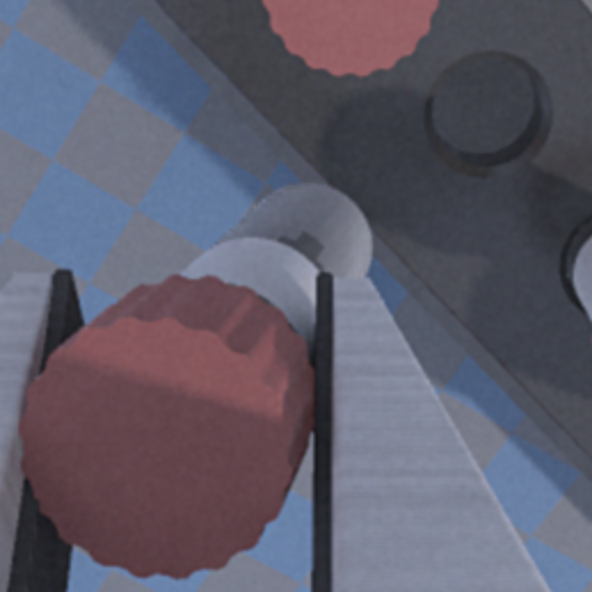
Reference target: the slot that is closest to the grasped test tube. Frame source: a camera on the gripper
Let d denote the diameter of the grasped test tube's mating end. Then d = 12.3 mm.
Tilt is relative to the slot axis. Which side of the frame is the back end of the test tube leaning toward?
Left

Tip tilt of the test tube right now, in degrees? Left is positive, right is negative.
-8°

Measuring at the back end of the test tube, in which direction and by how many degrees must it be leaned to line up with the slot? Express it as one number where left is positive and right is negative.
-8°

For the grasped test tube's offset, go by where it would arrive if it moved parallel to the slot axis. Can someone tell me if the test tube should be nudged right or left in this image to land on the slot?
It should be nudged right.

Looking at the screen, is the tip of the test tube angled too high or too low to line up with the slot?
Too low

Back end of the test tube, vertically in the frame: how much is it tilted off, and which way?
7°, up

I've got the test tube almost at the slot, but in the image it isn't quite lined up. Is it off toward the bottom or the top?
bottom

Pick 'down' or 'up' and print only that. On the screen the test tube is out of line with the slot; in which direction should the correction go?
up
